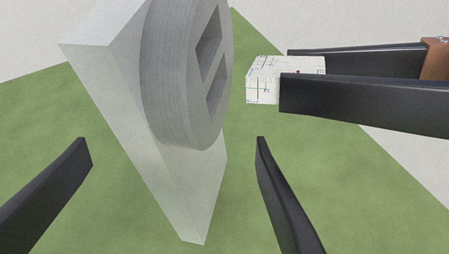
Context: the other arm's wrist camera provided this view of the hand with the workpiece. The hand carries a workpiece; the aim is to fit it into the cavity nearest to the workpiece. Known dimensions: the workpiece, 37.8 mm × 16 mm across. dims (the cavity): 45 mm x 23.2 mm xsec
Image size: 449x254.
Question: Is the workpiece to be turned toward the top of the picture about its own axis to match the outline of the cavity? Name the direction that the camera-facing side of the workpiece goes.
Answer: no

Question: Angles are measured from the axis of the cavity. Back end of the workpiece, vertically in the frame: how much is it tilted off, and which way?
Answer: 2°, up

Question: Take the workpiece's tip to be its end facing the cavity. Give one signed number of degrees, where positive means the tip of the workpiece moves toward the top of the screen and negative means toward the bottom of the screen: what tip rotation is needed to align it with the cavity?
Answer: 2

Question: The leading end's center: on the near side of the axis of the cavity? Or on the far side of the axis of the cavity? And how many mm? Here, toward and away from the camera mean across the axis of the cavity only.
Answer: Hard to tell from this view: probably between 13.0 mm to the near side and 2.0 mm to the near side. I'd look again from closer, or from another side.

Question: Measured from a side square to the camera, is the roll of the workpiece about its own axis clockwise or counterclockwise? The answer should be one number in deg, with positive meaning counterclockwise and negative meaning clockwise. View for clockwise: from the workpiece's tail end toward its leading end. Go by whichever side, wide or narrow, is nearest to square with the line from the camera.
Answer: 21

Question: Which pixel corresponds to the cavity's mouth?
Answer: (218, 87)

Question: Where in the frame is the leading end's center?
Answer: (251, 77)

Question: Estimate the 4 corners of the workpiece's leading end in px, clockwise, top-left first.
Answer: (257, 55), (257, 78), (245, 102), (245, 76)

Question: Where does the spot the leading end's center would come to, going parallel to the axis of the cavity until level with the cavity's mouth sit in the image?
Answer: (216, 74)

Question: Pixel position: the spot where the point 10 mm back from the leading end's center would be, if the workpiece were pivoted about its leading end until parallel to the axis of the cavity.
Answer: (268, 78)
